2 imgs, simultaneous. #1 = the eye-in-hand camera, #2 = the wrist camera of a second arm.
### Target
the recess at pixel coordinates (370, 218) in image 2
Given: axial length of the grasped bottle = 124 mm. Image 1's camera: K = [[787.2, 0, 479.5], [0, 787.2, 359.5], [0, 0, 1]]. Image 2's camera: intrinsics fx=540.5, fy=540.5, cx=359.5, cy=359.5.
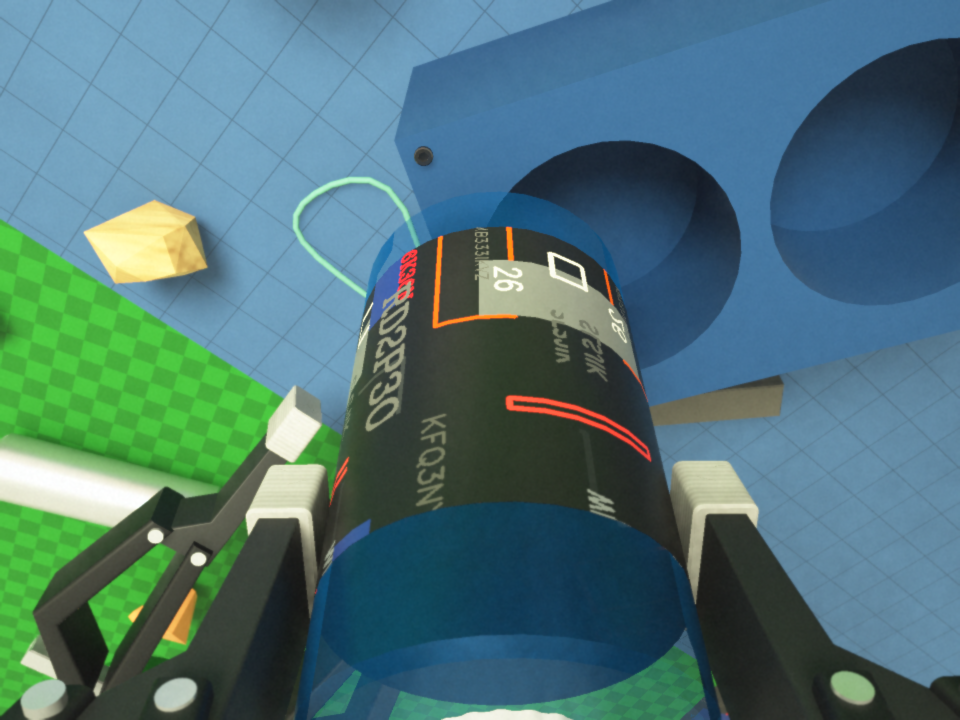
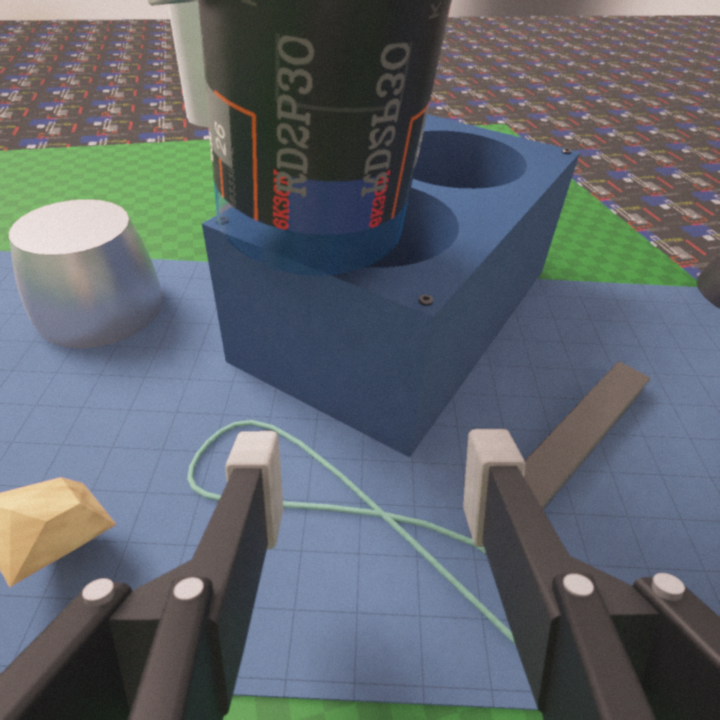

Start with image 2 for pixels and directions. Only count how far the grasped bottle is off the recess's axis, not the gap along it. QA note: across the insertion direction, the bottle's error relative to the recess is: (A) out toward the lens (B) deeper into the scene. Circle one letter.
A
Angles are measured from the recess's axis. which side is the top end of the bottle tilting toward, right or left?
right
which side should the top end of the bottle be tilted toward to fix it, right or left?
left
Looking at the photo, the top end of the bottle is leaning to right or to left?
right
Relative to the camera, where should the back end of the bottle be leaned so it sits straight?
Away from the camera
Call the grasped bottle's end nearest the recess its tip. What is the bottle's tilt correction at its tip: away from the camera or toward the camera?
The tip needs 6° toward the camera.
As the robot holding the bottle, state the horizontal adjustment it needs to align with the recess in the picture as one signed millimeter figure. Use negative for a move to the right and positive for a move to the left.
-22 mm
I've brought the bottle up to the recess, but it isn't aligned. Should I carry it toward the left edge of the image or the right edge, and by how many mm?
The right edge, 22 mm
